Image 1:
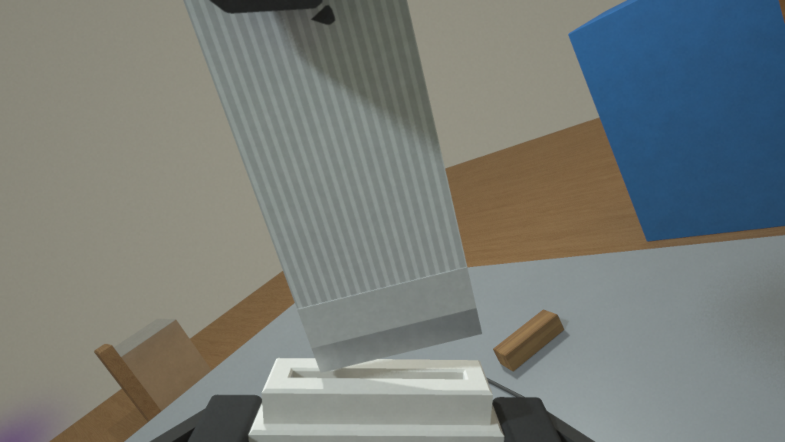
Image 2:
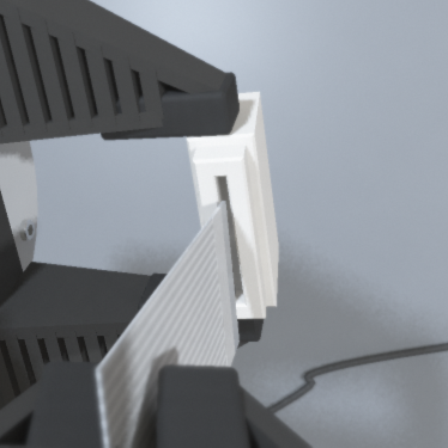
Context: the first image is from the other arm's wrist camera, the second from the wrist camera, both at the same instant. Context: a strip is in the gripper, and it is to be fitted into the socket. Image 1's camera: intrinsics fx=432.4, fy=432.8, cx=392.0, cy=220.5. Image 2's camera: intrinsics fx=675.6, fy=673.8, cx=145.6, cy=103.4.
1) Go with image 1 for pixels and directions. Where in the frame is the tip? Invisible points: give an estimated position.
(400, 352)
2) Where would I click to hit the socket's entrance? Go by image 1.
(378, 373)
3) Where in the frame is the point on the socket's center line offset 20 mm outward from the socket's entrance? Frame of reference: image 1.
(381, 232)
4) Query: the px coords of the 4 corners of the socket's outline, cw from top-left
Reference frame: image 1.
(292, 368), (463, 370), (465, 378), (290, 376)
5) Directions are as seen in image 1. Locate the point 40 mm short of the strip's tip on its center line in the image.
(308, 42)
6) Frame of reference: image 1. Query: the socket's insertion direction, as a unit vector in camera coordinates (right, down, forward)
[-0.02, 0.97, 0.25]
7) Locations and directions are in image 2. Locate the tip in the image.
(230, 271)
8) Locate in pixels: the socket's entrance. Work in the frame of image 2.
(230, 243)
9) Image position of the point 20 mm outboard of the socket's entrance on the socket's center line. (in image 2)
(216, 328)
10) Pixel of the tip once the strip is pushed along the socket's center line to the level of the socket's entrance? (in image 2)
(232, 259)
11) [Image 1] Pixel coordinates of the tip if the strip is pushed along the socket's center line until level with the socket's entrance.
(399, 373)
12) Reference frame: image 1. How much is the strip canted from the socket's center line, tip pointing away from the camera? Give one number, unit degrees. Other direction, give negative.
+4
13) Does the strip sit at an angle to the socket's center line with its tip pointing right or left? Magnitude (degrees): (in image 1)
Right, 16°
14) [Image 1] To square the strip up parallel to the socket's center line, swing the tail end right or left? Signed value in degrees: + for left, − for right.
-16
